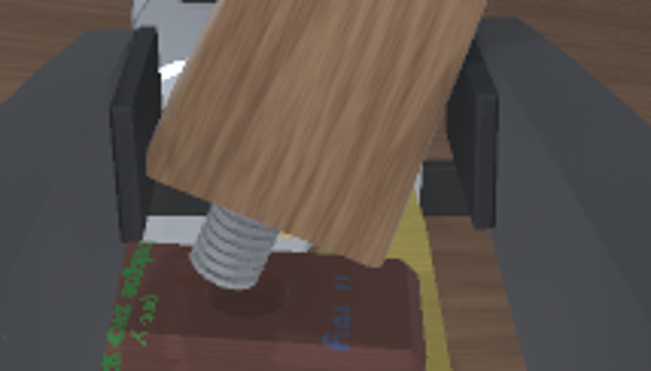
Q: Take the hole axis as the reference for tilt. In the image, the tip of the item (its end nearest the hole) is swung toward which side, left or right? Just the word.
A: left
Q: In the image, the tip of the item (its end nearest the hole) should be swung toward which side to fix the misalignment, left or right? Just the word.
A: right
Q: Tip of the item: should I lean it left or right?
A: Right.
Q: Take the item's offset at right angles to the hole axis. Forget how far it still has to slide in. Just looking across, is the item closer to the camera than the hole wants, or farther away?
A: farther away
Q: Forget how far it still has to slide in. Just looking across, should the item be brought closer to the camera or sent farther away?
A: closer
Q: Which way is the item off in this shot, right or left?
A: It's off to the left.
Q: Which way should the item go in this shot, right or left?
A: It should go right.
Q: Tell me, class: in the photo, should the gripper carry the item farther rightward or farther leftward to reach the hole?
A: It should carry it farther rightward.
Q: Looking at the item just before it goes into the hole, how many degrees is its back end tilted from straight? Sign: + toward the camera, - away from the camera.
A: -3°
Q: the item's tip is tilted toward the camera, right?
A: yes
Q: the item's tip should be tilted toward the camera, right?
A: no
